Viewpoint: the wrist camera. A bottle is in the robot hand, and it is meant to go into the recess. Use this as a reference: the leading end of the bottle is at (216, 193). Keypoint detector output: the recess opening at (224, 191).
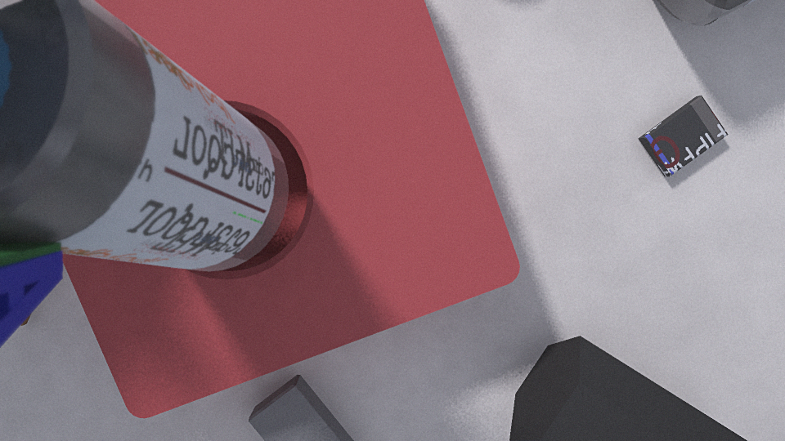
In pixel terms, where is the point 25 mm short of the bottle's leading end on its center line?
(166, 173)
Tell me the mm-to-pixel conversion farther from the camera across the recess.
3.6
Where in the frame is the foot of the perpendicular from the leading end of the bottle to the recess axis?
(214, 192)
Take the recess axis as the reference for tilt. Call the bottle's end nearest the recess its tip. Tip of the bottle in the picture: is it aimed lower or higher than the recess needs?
lower
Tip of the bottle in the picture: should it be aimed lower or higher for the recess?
higher
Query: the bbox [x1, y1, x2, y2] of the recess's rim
[141, 107, 306, 272]
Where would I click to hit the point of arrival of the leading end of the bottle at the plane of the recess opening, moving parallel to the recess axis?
(225, 192)
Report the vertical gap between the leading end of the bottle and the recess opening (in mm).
9.0
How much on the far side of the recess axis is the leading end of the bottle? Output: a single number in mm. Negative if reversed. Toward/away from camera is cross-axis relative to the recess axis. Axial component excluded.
-0.4
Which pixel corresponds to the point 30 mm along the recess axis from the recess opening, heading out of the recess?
(188, 197)
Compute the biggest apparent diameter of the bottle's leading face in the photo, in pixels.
141
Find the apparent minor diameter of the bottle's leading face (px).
128
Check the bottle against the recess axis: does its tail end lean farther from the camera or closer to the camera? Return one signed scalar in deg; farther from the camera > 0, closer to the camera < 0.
7
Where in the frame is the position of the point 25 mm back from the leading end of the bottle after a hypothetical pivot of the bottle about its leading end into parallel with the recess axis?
(184, 199)
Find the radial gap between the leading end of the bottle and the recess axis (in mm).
0.5
